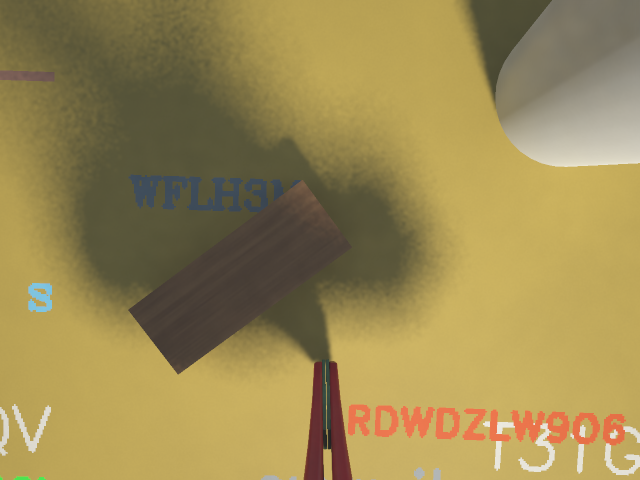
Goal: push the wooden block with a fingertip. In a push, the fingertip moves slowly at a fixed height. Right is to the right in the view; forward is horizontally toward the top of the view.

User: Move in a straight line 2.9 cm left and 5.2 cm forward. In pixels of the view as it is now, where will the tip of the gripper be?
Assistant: (242, 223)

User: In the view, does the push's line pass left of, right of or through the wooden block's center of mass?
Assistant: Right of it

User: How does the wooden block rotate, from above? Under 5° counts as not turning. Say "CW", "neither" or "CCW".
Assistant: CCW
